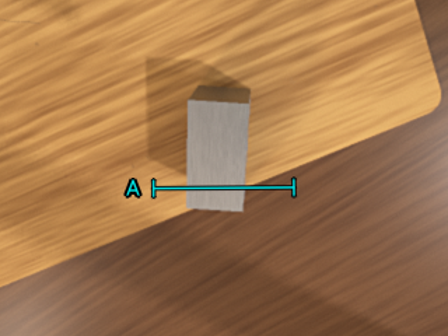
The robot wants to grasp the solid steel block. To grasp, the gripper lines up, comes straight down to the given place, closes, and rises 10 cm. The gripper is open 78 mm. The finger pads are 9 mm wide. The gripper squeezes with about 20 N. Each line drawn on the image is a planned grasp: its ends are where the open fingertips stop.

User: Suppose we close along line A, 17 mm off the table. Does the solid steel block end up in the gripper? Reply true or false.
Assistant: true
